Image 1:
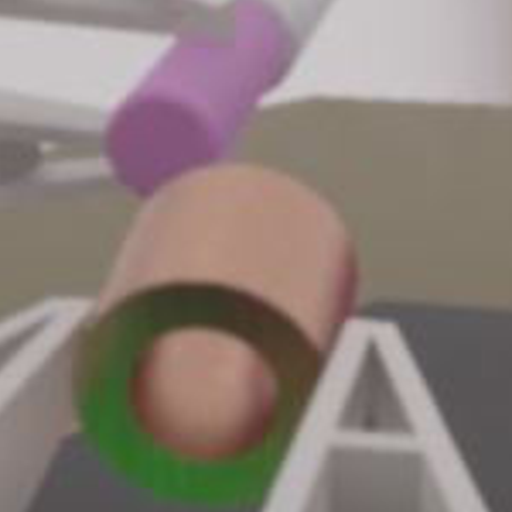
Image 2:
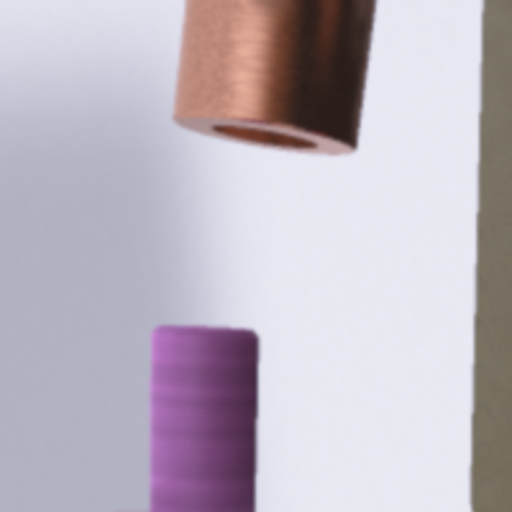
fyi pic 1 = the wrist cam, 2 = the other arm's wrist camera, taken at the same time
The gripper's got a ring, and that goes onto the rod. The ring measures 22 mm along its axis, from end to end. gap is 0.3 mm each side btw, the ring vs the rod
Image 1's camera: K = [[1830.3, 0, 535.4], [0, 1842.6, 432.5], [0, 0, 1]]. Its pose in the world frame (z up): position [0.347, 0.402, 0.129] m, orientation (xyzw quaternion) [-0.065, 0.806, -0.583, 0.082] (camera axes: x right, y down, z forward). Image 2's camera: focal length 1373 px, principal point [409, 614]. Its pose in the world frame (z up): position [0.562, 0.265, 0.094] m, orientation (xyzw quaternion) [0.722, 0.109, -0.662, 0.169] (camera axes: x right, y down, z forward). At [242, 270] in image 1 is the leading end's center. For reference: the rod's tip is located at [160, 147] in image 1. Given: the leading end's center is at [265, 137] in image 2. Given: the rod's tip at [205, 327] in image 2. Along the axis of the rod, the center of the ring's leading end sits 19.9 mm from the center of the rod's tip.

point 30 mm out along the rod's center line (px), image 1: [77, 256]
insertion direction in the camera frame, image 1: [0.04, -0.43, 0.90]
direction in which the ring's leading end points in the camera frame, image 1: [0.00, -0.52, 0.86]
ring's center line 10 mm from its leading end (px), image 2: [277, 39]
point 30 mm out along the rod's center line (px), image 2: [210, 13]
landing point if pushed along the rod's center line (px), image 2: [260, 326]
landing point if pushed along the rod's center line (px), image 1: [280, 197]
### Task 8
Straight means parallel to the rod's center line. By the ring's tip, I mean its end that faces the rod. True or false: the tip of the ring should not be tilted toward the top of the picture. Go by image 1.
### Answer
True
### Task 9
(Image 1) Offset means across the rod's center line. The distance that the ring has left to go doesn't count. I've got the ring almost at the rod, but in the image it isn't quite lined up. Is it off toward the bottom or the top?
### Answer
bottom
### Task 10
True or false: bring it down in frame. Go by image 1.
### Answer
False
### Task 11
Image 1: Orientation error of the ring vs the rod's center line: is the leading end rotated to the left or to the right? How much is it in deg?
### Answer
2° left
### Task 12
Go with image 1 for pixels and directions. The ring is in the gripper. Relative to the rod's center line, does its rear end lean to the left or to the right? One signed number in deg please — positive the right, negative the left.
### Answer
2
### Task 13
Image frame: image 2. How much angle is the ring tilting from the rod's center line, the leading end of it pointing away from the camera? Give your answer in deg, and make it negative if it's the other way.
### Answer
-1
